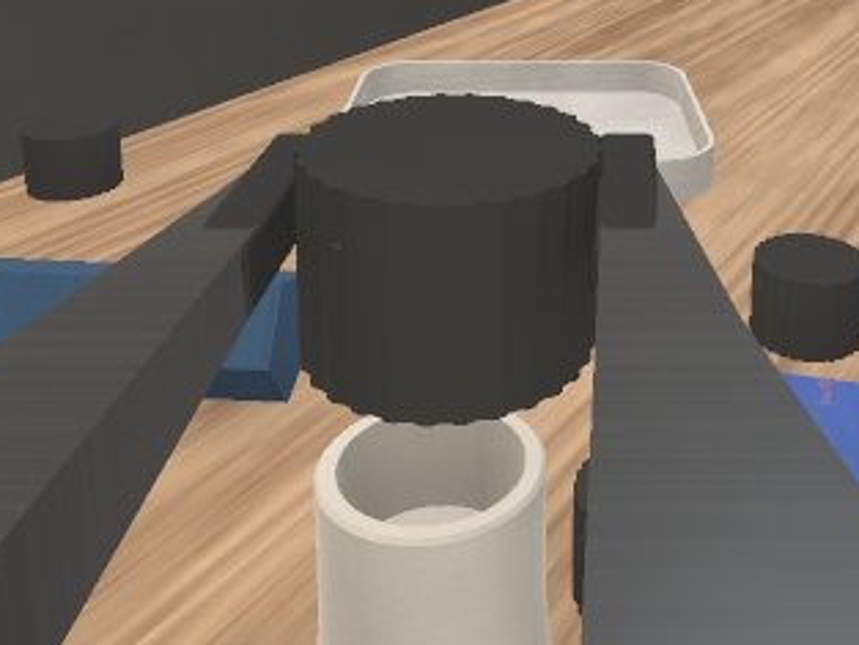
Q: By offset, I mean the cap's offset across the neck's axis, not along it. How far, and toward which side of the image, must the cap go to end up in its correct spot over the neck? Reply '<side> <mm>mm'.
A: left 3mm

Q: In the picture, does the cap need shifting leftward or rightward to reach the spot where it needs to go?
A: It needs shifting leftward.

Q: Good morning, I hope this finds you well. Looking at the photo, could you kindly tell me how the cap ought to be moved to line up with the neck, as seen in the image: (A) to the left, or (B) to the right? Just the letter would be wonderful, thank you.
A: A

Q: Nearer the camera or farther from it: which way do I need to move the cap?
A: Farther from it.

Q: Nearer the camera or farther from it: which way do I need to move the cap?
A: Farther from it.

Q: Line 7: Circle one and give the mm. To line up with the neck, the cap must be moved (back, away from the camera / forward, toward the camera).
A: Back, away from the camera, 11 mm
